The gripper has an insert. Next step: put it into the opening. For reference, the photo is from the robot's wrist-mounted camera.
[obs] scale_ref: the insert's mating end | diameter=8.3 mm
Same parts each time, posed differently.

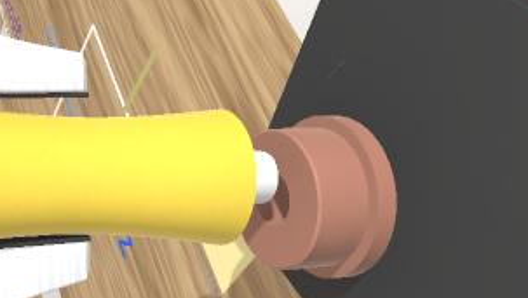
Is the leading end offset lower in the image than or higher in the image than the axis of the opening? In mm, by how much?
higher, 3.5 mm
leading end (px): (263, 177)
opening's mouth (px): (272, 199)
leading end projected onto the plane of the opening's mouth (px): (272, 176)

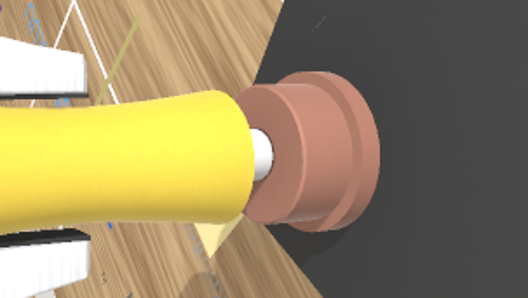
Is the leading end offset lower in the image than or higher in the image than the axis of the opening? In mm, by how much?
0.0 mm
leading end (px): (256, 154)
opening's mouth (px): (257, 154)
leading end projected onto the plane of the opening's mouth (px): (257, 154)

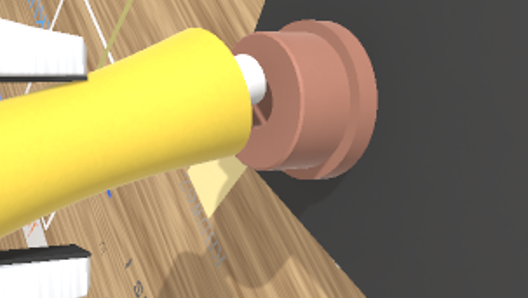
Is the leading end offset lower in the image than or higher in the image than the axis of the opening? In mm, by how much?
higher, 3.7 mm
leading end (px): (249, 78)
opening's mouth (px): (255, 101)
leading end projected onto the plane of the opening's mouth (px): (258, 78)

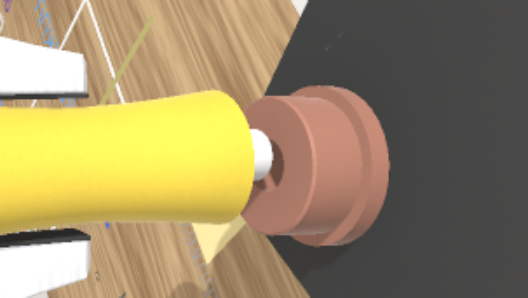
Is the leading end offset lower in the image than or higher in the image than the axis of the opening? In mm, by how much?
higher, 1.7 mm
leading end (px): (256, 154)
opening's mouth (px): (266, 165)
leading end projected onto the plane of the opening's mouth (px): (264, 154)

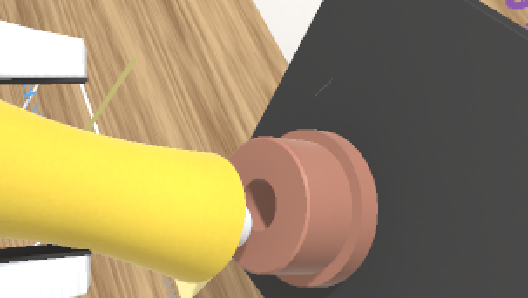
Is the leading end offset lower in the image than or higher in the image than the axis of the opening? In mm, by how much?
lower, 3.5 mm
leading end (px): (233, 225)
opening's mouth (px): (258, 204)
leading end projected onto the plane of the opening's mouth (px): (244, 225)
